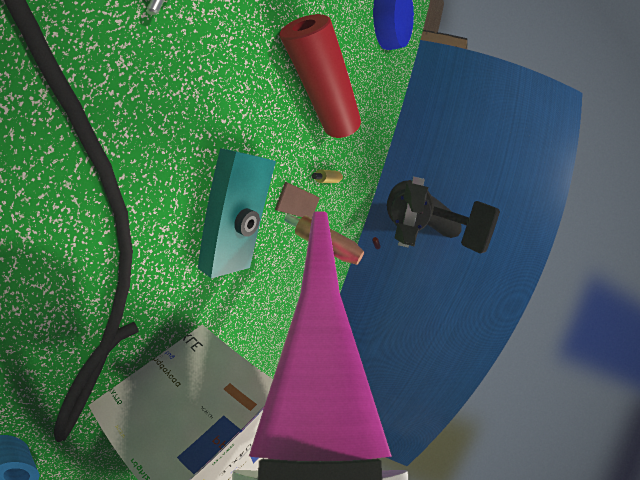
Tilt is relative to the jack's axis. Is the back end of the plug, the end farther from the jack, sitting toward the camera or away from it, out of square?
Away from it
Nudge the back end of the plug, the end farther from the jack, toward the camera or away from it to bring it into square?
Toward the camera
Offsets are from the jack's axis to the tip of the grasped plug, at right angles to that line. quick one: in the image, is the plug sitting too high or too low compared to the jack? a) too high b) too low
a
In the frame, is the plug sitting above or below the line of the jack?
Above
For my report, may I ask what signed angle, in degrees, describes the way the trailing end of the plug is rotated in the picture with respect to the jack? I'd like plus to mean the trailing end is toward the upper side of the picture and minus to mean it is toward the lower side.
-5°
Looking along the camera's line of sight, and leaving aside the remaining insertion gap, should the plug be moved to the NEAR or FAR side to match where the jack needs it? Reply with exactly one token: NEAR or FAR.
NEAR
